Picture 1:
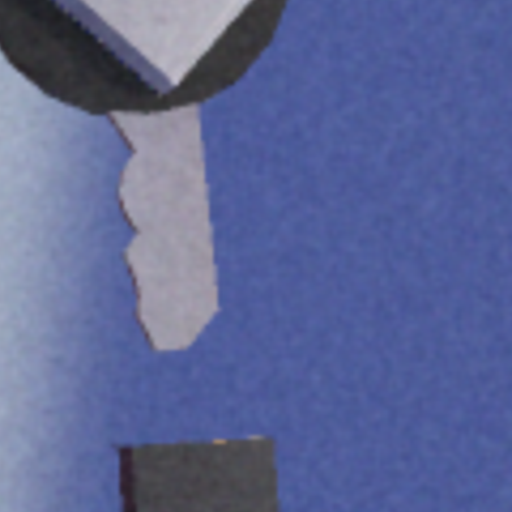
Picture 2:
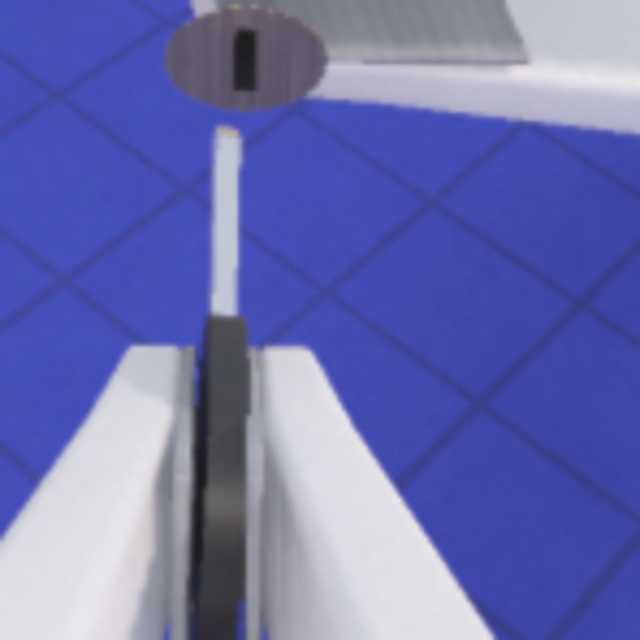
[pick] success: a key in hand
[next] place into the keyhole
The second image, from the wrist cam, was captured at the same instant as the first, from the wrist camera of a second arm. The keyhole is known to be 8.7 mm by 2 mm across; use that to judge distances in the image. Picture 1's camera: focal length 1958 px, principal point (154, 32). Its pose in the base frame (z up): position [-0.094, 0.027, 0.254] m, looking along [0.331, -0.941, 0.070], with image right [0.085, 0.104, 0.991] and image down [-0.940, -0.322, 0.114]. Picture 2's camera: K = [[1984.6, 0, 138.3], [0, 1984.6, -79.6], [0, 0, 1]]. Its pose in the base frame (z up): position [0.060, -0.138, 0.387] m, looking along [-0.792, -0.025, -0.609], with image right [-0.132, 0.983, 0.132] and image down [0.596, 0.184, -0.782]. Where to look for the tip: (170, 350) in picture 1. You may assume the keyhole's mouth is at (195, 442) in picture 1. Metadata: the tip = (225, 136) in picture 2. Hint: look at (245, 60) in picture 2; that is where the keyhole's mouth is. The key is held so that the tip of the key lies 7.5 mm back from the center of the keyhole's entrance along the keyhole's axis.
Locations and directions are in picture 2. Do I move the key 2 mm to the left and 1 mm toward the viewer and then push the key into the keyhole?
No. That move goes the wrong way. Swing the key's back end 2° toward the viewer, pivoting on its tip. Turn it 4° anticlockwise, as seen from its back end. Move the key 2 mm to the right and 1 mm toward the viewer. Then push it straight in.
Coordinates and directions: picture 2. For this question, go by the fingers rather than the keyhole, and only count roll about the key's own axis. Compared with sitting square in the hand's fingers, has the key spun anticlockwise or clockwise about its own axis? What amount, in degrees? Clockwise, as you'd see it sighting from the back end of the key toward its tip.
4° clockwise
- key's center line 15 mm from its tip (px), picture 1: (152, 169)
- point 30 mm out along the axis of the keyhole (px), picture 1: (172, 76)
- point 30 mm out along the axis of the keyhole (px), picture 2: (244, 359)
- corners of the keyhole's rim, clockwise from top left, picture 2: (234, 28), (258, 28), (256, 91), (233, 91)
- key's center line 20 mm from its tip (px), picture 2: (220, 344)
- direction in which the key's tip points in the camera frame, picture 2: [0.05, -0.75, 0.66]
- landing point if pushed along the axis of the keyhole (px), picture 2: (226, 68)
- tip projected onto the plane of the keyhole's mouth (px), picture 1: (175, 443)
